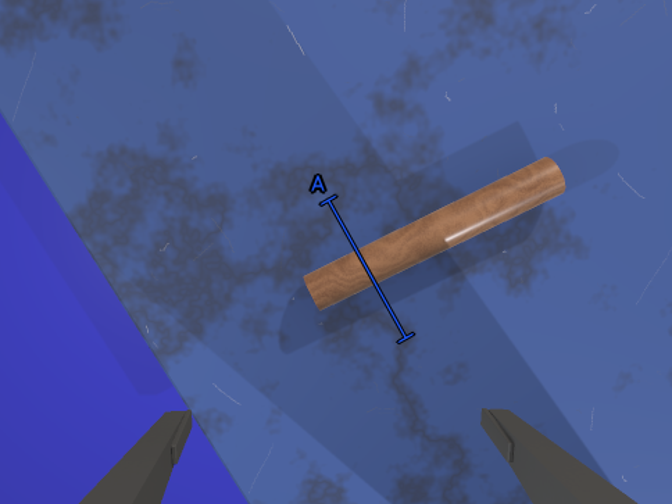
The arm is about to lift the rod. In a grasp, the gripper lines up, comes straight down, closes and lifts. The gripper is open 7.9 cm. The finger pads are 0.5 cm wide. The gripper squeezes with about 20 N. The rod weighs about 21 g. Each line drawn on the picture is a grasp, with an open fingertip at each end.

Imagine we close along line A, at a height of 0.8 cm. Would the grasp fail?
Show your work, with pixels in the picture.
Open fingertips: (328, 200) and (405, 338)
Way in: clear.
The fingers overlap it by 1.1 cm from their tips.
Width at the pads: 1.8 cm
Once gripped, the pads press on it head-on.
Weight: about 21 g
Center of mass: (429, 236), 3.3 cm horizontally from the middle of where it's gripped
The pads can hold that.
Answer: No.
